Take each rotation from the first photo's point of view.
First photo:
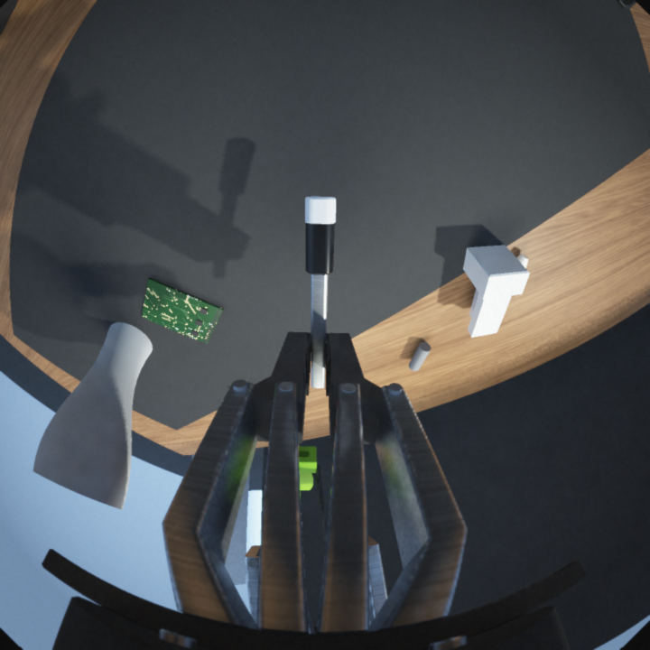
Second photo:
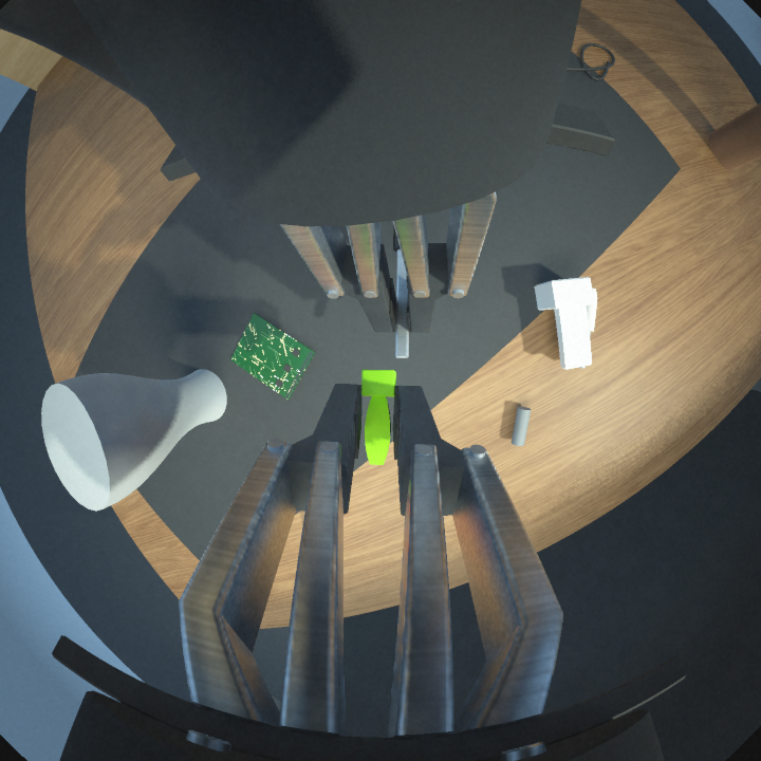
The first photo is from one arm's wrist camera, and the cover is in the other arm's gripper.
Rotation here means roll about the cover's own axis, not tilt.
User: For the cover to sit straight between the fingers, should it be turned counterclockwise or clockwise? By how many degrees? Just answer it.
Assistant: Counterclockwise, 7.5°
